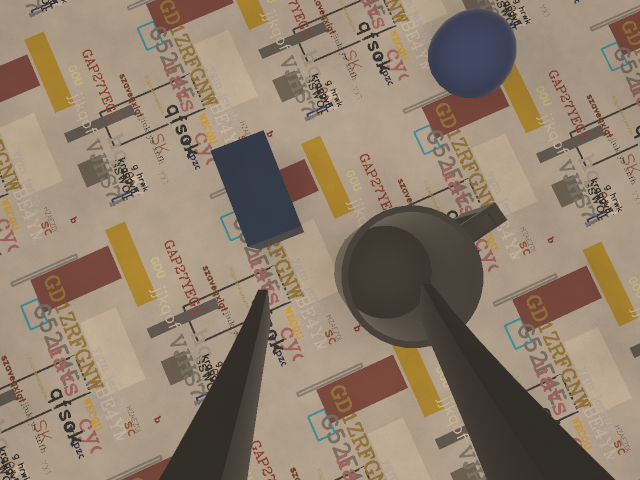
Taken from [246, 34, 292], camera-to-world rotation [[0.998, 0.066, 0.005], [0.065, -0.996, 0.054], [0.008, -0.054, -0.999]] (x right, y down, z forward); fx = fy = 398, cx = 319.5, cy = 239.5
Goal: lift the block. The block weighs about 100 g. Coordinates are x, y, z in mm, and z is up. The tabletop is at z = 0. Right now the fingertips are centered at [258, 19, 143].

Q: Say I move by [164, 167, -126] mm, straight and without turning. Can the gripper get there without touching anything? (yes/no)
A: yes

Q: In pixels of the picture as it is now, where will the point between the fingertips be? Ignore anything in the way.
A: [575, 63]

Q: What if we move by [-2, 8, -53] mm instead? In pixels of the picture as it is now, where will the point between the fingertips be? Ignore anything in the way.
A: [334, 274]

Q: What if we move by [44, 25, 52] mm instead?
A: [546, 233]

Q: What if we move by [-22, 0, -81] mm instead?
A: [296, 285]

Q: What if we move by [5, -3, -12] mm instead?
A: [355, 308]
